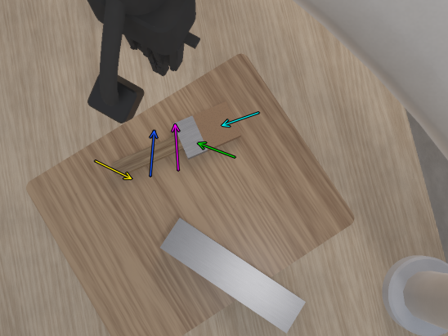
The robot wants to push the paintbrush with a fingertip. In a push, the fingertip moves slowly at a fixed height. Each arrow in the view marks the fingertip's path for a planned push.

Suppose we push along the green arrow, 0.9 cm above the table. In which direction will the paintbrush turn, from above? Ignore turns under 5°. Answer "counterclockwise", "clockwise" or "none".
counterclockwise
